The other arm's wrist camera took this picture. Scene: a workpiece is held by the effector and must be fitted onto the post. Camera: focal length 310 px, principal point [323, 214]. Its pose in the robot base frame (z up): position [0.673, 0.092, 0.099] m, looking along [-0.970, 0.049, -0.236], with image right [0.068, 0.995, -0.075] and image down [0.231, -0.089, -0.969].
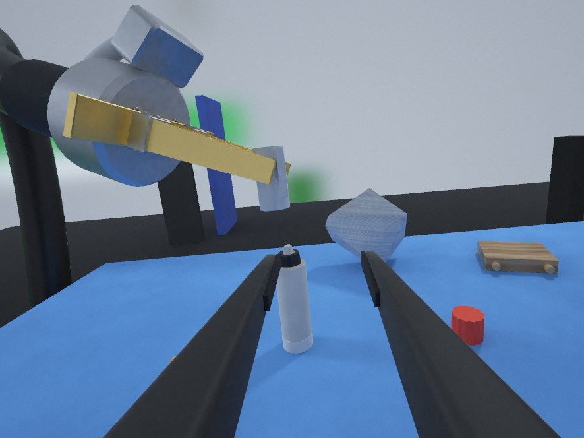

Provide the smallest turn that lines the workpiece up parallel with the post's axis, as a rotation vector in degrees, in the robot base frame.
[-1, 4, 0]
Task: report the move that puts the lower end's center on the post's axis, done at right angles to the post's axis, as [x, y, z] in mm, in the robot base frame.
[-7.0, 4.8, 0.0]
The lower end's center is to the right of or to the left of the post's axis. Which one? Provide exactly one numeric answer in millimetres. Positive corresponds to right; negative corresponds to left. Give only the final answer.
-5.4
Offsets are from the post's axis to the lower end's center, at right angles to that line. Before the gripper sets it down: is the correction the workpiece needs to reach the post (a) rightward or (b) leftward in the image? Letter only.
a
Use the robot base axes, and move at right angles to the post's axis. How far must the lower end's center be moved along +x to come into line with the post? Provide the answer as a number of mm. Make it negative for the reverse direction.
-7.0
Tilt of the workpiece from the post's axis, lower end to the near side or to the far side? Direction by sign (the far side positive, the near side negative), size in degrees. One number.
-4
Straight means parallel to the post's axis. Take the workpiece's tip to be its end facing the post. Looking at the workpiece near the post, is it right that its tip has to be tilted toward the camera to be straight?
No
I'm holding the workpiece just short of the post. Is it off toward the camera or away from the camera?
It's off toward the camera.
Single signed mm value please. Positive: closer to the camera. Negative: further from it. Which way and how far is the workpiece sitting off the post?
6.5
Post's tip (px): [287, 245]
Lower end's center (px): [275, 208]
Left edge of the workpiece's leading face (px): [260, 210]
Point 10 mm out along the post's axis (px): [286, 231]
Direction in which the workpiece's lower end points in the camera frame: [0.09, 0.98, 0.17]
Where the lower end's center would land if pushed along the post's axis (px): [280, 249]
